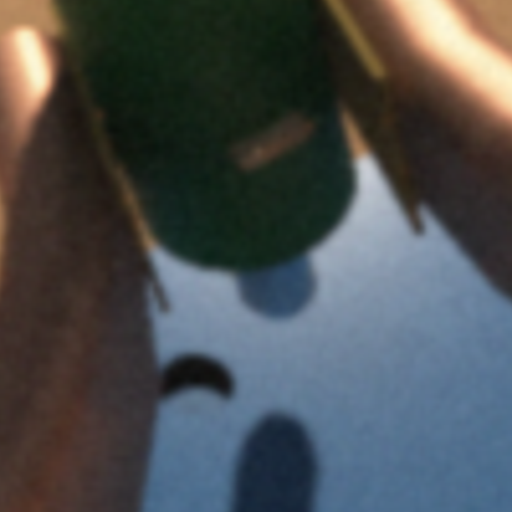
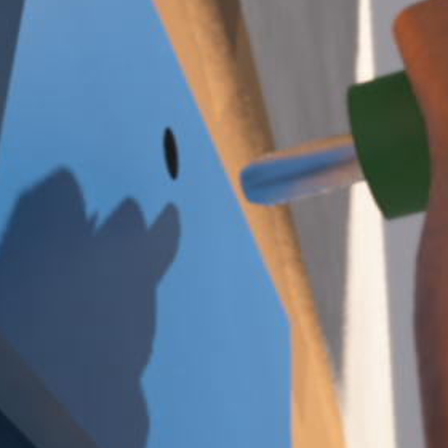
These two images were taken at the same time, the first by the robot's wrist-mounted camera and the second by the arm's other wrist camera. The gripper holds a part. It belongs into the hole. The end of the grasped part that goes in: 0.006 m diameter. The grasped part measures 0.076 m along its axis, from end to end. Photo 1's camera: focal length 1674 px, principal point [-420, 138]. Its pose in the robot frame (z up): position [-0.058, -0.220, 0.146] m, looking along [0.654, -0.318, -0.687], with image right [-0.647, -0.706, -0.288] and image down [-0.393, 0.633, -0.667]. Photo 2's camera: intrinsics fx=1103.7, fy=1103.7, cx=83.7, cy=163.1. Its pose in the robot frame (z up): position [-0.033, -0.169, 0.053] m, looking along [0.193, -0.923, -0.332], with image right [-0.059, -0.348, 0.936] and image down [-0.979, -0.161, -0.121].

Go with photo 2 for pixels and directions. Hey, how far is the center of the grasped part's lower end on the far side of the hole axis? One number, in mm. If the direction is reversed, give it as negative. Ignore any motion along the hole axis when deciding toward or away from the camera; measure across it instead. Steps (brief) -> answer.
Photo 2: leading end at [245, 186], hole at [171, 153]
Photo 1: leading end at [282, 300], hole at [195, 383]
Let g be the gap along the axis, d the offset away from photo 2's camera, and s the offset downward in photo 2
s ≈ 4.9 mm
In photo 2 it looks 8.2 mm out along the axis: 0.97 g + 0.26 d - 0.01 s = 8.2
In photo 1 it looks 6.6 mm out along the axis: 0.56 g + 0.75 d - 0.36 s = 6.6
Solving: g = 6.9 mm, d = 6.0 mm
Final answer: 6.0
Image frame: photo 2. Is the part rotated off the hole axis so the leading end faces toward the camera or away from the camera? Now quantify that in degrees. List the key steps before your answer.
Leading end at [245, 186]
10 mm back along its center line: [327, 164]
If it were straight, that would be at [331, 176]
The difference has a component of 1.1 px toward the camera
At about 1.09 px/mm, that's 1.1 / 1.09 = 1.0 mm
Its back end leans asin(1.0 / 10) = 6° that way, so its leading end points away from the camera
Final answer: away, 6°
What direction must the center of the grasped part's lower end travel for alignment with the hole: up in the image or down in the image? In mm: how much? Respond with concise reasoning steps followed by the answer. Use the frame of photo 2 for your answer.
Leading end at [245, 186], hole at [171, 153]
Gap along the axis ≈ 6.9 mm
Pushed straight in, it lands at [189, 193]
Its miss has a component of 41.5 px down in the image
Scale that way ≈ 8.54 px/mm
Offset = 41.5 / 8.54 = 4.9 mm
Final answer: up, 4.9 mm
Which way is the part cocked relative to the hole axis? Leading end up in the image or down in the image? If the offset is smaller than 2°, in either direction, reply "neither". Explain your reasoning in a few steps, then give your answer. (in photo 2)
Leading end at [245, 186]
10 mm back along its center line: [327, 164]
If it were straight, that would be at [331, 176]
The difference has a component of 12.8 px up in the image
At about 8.76 px/mm, that's 12.8 / 8.76 = 1.5 mm
Its back end leans asin(1.5 / 10) = 9° that way, so its leading end points down in the image
Final answer: down
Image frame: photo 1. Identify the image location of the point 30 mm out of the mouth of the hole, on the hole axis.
[180, 147]
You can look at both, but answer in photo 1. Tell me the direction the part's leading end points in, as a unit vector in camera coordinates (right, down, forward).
[0.45, 0.63, 0.63]
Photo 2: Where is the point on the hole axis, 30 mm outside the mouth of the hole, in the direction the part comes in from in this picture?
[444, 118]
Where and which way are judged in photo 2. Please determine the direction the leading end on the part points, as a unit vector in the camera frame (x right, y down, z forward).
[-0.87, 0.26, 0.42]
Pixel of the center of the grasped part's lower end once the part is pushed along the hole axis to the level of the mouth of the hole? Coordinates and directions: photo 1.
[282, 349]
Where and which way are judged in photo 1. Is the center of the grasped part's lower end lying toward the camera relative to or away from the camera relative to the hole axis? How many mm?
away, 3.6 mm
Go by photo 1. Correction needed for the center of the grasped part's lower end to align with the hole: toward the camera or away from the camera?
toward
